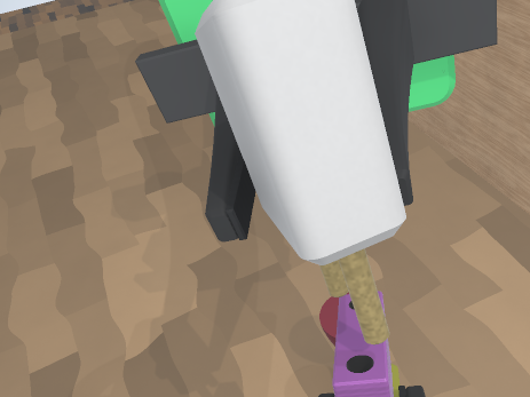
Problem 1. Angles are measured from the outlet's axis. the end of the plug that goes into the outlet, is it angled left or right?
right

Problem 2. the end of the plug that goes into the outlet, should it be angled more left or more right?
left

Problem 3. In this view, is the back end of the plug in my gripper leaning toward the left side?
Yes

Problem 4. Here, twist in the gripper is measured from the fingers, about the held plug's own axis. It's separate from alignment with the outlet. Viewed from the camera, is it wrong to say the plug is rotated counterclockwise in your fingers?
No

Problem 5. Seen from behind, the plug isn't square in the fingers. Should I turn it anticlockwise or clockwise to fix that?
clockwise

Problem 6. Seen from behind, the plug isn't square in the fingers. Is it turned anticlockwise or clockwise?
anticlockwise

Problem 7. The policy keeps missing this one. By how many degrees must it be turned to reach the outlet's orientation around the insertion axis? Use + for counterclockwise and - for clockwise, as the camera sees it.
-22°

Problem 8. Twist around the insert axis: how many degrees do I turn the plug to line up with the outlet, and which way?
22°, clockwise

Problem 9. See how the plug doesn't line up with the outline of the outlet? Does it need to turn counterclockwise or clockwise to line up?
clockwise
